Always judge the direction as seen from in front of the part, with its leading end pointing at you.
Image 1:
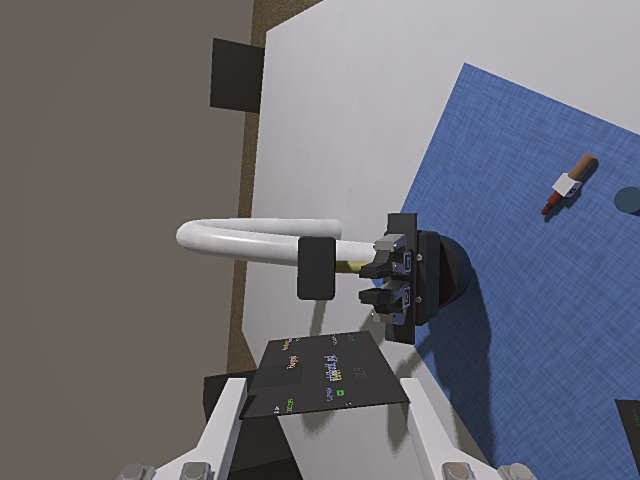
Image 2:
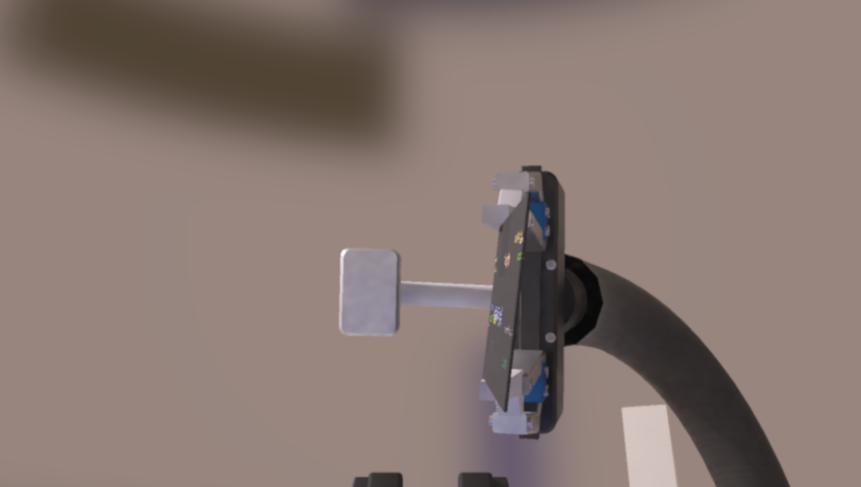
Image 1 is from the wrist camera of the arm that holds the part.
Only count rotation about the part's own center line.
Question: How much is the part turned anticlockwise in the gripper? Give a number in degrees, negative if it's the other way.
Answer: -6
